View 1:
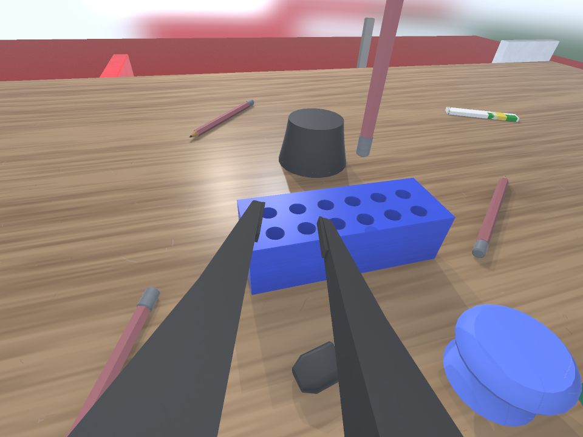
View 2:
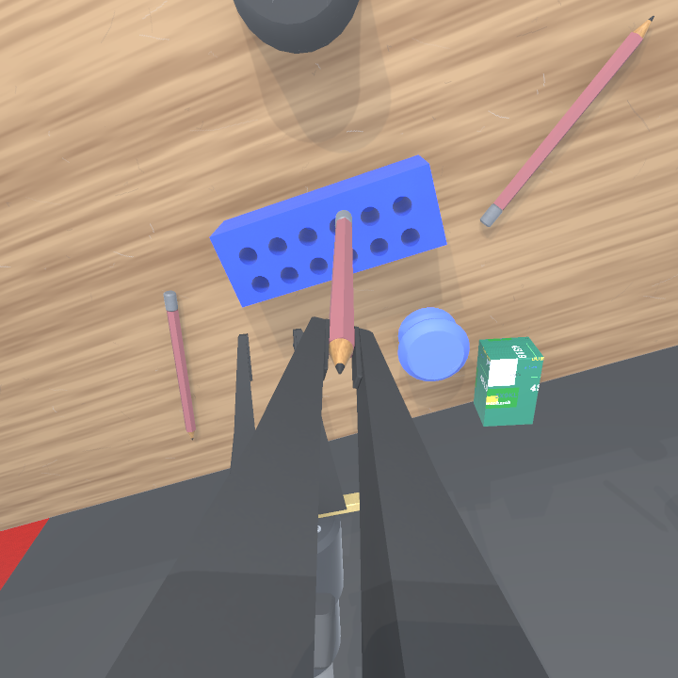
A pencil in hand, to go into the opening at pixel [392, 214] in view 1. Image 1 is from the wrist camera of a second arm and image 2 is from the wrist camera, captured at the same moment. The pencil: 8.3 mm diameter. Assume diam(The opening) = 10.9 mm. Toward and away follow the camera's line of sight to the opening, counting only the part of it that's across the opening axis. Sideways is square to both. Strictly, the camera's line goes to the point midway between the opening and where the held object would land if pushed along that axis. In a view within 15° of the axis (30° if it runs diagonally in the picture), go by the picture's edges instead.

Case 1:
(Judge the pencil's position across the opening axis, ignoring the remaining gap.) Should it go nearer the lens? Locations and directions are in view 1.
Yes
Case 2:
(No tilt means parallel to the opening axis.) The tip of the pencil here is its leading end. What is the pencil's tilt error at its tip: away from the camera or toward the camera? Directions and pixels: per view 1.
The tip is off by 3° away from the camera.
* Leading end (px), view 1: [362, 154]
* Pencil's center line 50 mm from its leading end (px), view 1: [380, 68]
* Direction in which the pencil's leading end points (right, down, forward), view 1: [-0.02, 0.73, 0.68]
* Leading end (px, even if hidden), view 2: [343, 217]
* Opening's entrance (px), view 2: [379, 247]
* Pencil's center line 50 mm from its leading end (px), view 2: [342, 254]
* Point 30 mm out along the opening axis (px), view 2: [383, 264]
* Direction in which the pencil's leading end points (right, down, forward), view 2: [0.01, -0.53, 0.85]
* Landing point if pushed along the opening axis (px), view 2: [343, 205]
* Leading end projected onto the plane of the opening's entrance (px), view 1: [354, 190]
